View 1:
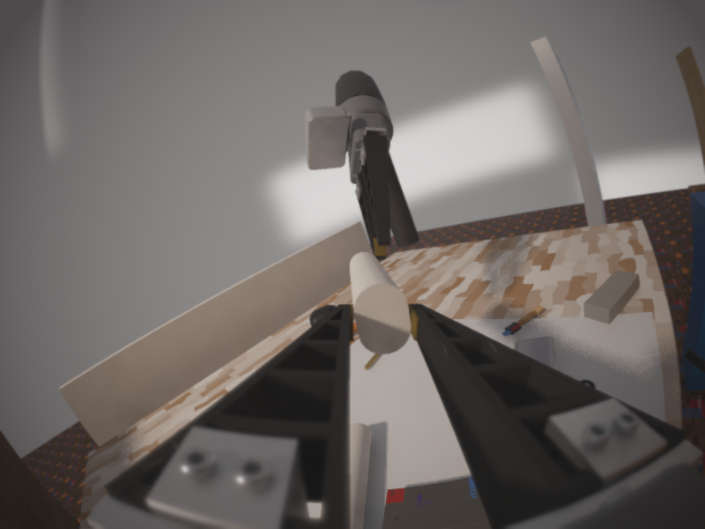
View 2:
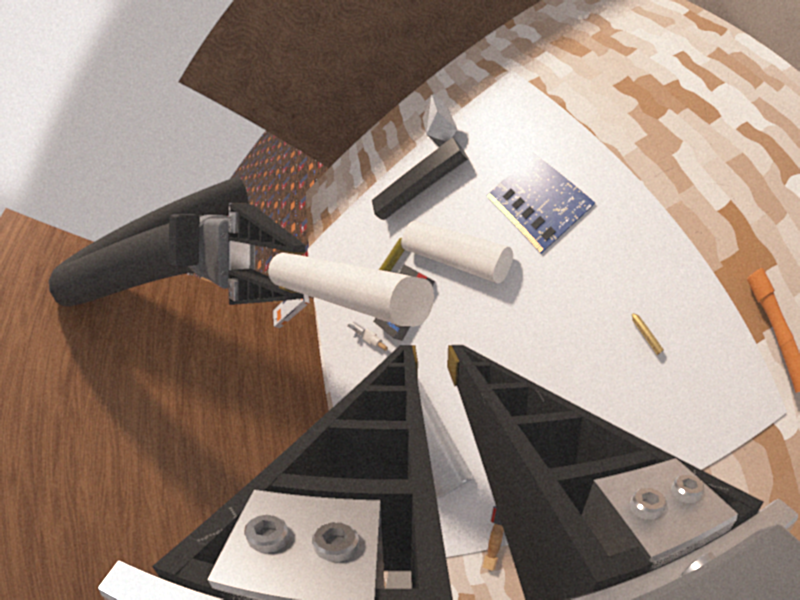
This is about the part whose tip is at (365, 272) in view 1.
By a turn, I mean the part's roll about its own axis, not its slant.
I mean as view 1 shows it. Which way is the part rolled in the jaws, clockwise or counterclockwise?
Counterclockwise
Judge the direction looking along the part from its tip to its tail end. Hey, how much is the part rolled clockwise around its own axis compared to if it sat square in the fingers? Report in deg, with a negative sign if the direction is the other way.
11
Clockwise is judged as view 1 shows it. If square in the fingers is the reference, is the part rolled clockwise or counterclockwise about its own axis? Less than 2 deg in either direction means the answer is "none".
Counterclockwise
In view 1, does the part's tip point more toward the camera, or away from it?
Away
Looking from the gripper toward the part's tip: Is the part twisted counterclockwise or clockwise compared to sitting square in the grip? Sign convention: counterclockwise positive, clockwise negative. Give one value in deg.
11
